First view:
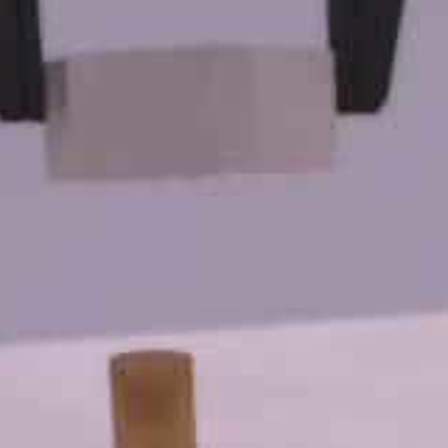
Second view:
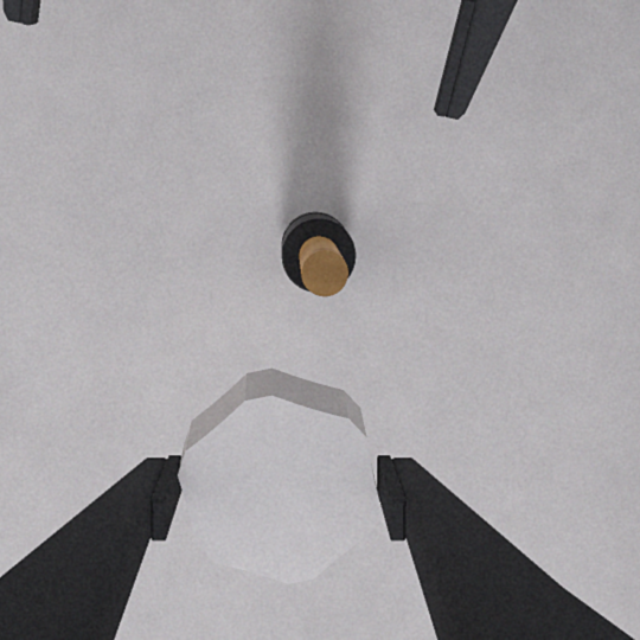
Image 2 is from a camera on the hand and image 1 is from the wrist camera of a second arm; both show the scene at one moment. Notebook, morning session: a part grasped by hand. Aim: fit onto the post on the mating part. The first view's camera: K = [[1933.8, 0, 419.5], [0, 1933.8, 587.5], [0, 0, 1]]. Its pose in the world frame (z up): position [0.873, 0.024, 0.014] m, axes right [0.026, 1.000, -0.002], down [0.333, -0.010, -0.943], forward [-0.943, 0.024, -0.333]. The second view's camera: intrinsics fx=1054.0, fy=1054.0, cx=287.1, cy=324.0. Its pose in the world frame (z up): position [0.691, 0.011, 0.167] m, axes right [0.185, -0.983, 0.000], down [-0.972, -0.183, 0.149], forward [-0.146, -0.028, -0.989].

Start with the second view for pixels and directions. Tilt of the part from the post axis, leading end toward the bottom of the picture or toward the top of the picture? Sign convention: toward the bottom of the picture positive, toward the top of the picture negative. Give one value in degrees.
-8

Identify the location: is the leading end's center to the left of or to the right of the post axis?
left

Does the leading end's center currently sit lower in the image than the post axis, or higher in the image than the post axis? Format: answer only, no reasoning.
lower

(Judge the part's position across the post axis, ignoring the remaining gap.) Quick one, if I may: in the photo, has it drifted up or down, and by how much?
Down, 31.8 mm
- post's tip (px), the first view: (150, 358)
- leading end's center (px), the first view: (194, 178)
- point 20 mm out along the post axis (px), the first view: (141, 164)
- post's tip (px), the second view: (324, 273)
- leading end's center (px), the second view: (279, 458)
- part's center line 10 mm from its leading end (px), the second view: (280, 482)
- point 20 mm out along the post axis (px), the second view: (329, 285)
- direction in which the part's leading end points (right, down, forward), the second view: [-0.01, -0.29, 0.96]
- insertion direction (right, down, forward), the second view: [0.00, -0.15, 0.99]
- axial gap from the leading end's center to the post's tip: 14.3 mm
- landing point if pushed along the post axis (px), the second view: (280, 437)
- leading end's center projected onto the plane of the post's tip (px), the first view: (199, 298)

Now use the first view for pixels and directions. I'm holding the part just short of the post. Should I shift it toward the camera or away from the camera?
I should shift it toward the camera.
